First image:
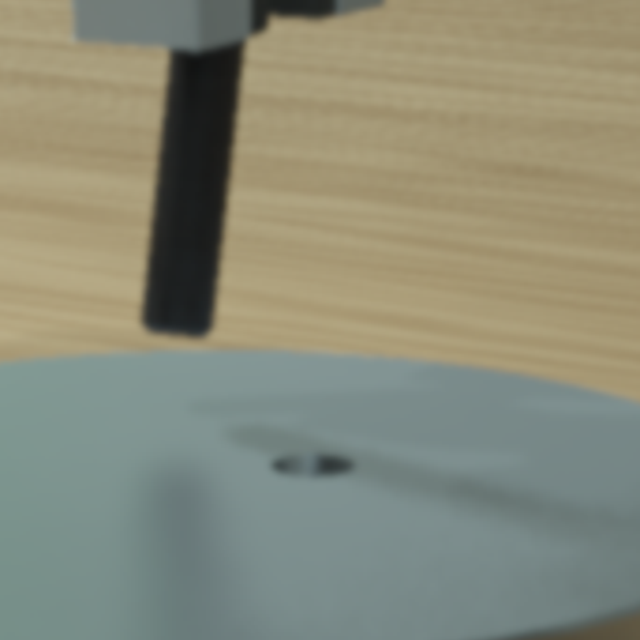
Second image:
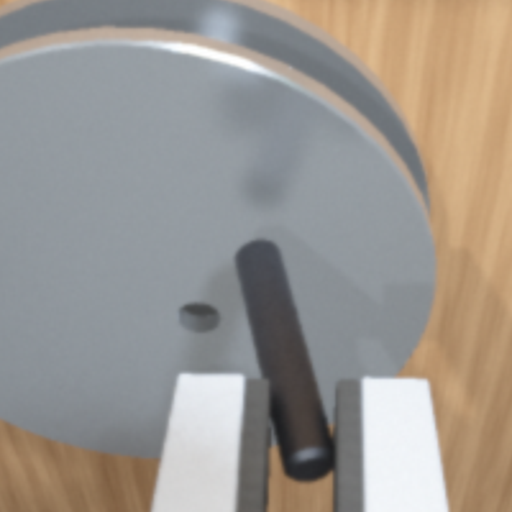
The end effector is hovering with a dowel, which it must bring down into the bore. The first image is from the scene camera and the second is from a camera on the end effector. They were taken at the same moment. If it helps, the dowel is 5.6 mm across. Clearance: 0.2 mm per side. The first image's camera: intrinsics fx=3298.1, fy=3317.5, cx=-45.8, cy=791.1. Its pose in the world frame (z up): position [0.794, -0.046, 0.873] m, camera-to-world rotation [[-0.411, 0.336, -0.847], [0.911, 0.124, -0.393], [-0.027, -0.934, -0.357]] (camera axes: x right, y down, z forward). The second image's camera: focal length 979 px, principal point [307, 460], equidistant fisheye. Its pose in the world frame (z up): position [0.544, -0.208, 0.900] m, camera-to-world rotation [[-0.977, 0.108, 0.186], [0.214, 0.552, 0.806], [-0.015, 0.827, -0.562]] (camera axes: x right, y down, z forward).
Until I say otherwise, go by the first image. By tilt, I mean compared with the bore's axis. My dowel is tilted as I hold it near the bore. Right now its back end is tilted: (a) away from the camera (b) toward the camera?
a
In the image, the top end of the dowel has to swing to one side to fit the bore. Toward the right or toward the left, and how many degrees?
Toward the left, 6°
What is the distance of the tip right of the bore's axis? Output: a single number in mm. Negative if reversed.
-9.9
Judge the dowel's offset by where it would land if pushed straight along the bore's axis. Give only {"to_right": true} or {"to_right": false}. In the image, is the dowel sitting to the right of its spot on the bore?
{"to_right": false}
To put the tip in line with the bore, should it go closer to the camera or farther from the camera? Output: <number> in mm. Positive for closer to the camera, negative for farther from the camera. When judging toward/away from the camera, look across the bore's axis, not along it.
16.5
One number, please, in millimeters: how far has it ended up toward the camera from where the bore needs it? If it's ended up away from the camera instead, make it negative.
-16.5 mm
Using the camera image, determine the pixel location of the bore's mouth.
[313, 465]
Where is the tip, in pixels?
[175, 335]
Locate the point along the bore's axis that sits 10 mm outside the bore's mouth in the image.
[314, 323]
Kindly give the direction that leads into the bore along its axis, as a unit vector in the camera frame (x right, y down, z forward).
[0.03, 0.93, 0.36]
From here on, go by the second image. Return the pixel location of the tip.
[256, 253]
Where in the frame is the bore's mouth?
[198, 317]
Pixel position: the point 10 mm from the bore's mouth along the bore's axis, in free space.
[192, 375]
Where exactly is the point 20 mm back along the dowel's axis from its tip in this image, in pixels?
[289, 382]
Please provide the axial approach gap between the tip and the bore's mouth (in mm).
5.4
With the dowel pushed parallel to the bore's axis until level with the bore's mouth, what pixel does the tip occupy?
[259, 223]
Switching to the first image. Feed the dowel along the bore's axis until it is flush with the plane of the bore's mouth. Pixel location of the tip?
[175, 406]
